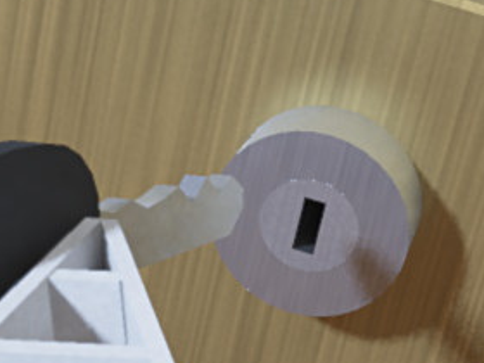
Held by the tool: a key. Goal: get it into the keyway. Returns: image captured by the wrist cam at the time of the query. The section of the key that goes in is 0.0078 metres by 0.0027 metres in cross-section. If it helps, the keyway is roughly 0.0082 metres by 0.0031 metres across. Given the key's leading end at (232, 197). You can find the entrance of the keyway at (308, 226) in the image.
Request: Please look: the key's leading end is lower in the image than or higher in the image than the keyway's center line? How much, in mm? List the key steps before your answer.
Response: Tip at (232, 197), keyway at (308, 226)
Gap along the axis ≈ 17.1 mm
Pushed straight in, it lands at (273, 144)
Its miss has a component of 80.0 px toward the top of the picture
Scale that way ≈ 6.86 px/mm
Offset = 80.0 / 6.86 = 11.7 mm
Answer: Higher, 11.7 mm
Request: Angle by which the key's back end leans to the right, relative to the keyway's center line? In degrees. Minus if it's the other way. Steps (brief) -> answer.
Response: Tip at (232, 197)
30 mm back along its center line: (85, 243)
If it were straight, that would be at (133, 325)
The difference has a component of 45.8 px to the left
At about 10.15 px/mm, that's 45.8 / 10.15 = 4.5 mm
Its back end leans asin(4.5 / 30) = 9° that way, so its tip points to the right
Answer: -9
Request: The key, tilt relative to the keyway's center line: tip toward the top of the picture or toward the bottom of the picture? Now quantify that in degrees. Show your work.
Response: Tip at (232, 197)
30 mm back along its center line: (85, 243)
If it were straight, that would be at (133, 325)
The difference has a component of 73.2 px toward the top of the picture
At about 9.5 px/mm, that's 73.2 / 9.5 = 7.7 mm
Its back end leans asin(7.7 / 30) = 15° that way, so its tip points toward the bottom of the picture
Answer: Down, 15°
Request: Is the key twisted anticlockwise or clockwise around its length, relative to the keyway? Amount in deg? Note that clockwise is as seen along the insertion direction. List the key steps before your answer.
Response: Across its tip, its midline runs from (232, 206) to (233, 187)
Matched to the keyway, that would run from (230, 206) to (235, 188)
So it's rolled about 15° anticlockwise
Answer: Anticlockwise, 15°
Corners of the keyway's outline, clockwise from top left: (304, 196), (326, 203), (313, 255), (291, 248)
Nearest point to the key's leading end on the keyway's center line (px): (273, 286)
